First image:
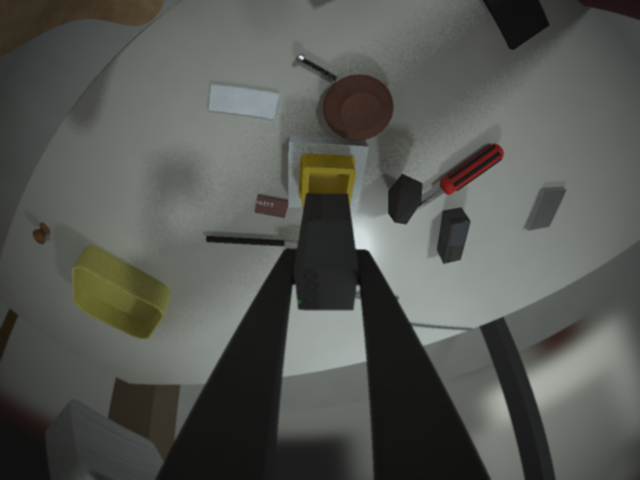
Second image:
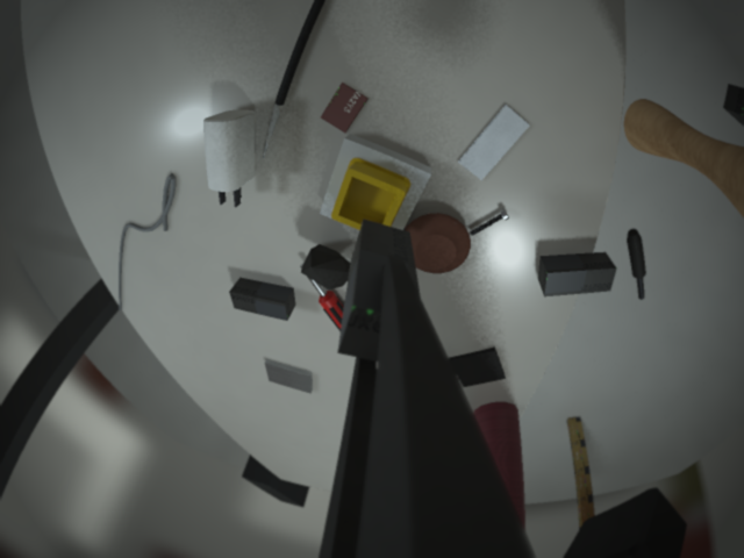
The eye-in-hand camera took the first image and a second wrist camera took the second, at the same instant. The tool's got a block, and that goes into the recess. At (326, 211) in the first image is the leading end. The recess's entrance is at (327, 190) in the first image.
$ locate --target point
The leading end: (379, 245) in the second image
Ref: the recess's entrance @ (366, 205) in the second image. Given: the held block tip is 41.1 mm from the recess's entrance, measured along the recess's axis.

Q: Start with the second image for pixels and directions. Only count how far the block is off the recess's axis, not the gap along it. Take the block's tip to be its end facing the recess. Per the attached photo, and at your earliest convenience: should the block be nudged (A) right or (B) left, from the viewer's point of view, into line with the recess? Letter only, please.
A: B
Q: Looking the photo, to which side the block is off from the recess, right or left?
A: Right
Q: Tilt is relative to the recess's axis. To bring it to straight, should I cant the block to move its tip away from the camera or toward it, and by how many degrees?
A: Tip toward the camera, 5°
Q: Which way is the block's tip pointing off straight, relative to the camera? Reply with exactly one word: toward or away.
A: away
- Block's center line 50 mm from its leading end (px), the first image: (326, 280)
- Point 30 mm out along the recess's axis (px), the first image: (332, 218)
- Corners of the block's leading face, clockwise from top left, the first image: (305, 193), (348, 193), (346, 228), (307, 228)
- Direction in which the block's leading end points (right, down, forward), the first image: [0.01, -0.60, 0.80]
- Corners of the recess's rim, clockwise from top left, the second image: (352, 176), (396, 195), (379, 232), (338, 215)
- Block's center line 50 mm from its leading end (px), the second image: (378, 326)
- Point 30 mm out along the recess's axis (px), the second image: (353, 230)
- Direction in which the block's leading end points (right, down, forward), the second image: [0.01, -0.60, 0.80]
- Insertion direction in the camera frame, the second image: [0.16, -0.62, 0.77]
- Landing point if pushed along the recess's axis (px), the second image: (391, 207)
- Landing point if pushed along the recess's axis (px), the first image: (321, 172)
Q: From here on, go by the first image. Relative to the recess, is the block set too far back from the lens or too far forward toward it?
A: Too far forward toward the lens, 14.4 mm.
